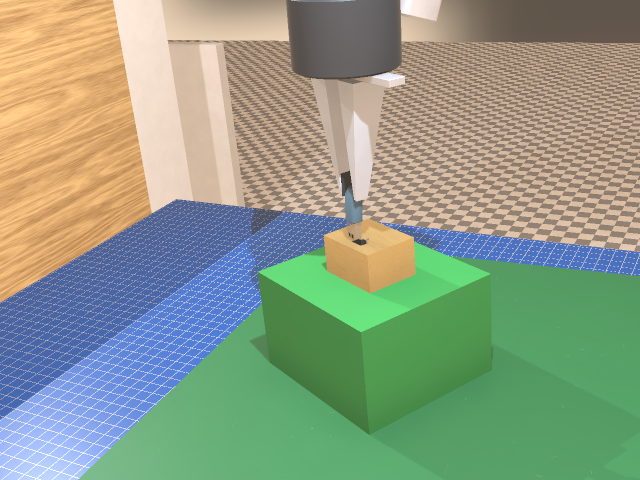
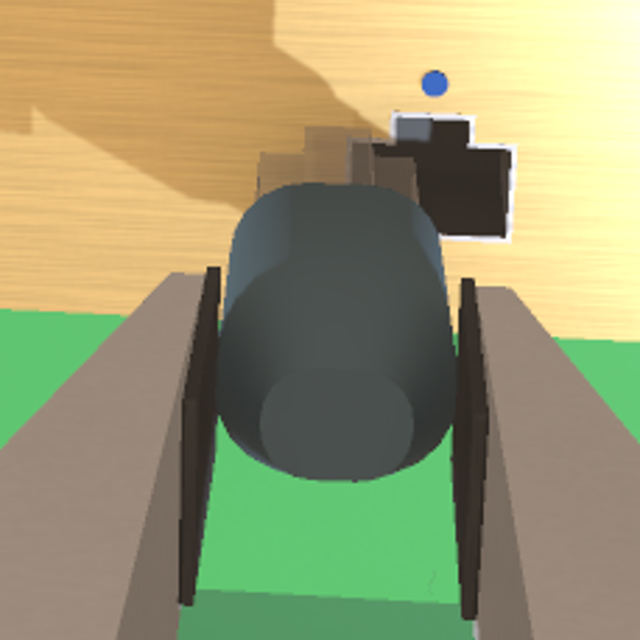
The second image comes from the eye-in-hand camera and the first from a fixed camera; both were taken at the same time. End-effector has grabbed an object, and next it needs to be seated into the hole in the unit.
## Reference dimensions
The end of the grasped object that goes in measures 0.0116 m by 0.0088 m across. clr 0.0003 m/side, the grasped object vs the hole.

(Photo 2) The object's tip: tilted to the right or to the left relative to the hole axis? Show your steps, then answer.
Tip at (335, 195)
30 mm back along its center line: (336, 340)
If it were straight, that would be at (319, 359)
The difference has a component of 16.3 px to the right
At about 15.7 px/mm, that's 16.3 / 15.7 = 1.0 mm
Its tail end leans asin(1.0 / 30) = 2° that way, so its tip points to the left
=> left
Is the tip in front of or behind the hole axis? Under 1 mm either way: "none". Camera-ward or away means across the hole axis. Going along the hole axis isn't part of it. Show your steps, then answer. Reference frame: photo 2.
Photo 2: tip at (335, 195), hole at (429, 190)
Photo 1: tip at (354, 237), hole at (359, 242)
Let g be the gap along the axis, d the offset away from photo 2's camera, and s the offset to the right in photo 2
s ≈ -7.2 mm
In photo 2 it looks 0.3 mm out along the axis: 0.34 g + 0.94 d + 0.05 s = 0.3
In photo 1 it looks 4.7 mm out along the axis: 0.91 g - 0.24 d - 0.33 s = 4.7
Solving: g = 2.5 mm, d = -0.2 mm
=> none
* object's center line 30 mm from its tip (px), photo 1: (353, 203)
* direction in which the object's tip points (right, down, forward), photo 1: [0.03, 0.92, 0.40]
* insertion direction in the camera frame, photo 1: [0.09, 0.91, 0.40]
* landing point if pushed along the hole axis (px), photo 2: (336, 184)
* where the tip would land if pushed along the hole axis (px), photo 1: (354, 239)
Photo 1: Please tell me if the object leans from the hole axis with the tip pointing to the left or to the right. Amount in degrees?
left, 3°
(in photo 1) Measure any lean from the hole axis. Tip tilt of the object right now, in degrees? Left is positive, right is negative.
+3°
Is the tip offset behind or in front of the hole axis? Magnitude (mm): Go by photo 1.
behind, 5.9 mm
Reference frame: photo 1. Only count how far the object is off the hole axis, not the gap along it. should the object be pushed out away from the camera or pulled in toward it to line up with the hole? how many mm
pulled in toward the camera, 5.9 mm
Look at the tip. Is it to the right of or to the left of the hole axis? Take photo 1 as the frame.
left
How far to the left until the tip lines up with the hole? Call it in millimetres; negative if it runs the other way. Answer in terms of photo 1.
-4.1
